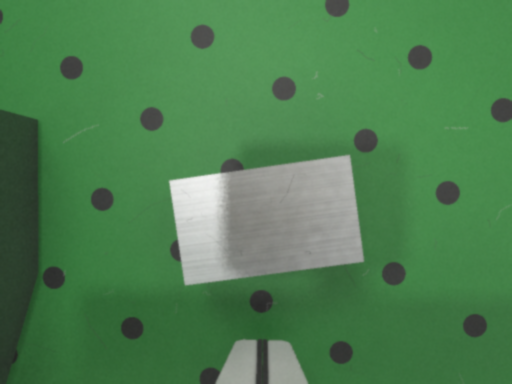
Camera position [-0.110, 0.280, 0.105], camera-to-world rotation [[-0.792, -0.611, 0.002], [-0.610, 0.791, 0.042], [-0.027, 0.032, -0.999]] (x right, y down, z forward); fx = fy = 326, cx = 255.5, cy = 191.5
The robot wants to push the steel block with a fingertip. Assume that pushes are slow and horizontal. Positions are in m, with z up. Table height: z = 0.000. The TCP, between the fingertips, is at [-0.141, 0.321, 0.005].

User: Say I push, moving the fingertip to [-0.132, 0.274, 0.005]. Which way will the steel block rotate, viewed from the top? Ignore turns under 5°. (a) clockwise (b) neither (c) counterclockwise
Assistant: c
